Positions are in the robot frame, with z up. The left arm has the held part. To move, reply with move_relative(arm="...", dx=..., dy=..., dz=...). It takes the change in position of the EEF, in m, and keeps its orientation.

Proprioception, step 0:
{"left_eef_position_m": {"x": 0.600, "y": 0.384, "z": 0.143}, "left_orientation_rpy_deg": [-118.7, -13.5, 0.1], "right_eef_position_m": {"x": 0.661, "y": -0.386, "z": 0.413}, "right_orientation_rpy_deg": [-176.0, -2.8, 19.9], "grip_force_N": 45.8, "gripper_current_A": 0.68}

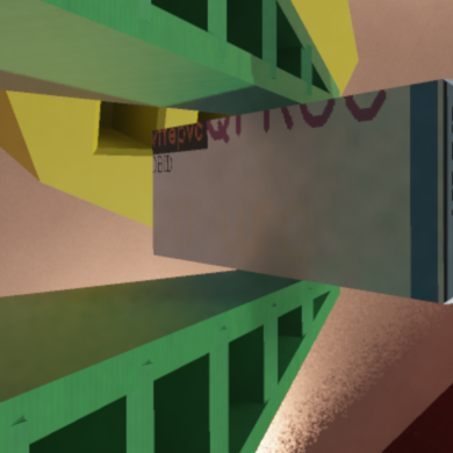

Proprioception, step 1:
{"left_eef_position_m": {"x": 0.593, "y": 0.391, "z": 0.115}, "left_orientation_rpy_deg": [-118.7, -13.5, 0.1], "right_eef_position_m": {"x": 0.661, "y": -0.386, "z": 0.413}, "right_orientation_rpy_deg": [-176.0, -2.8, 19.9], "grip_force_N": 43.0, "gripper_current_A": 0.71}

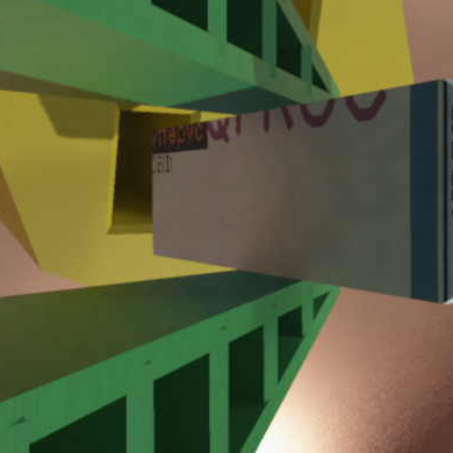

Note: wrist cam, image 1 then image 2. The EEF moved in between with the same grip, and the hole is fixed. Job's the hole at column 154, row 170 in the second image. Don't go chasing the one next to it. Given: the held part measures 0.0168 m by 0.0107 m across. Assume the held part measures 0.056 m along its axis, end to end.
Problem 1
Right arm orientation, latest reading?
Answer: [-176.0, -2.8, 19.9]
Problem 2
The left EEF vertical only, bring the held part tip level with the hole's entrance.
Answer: move_relative(arm="left", dx=0.000, dy=0.000, dz=-0.011)
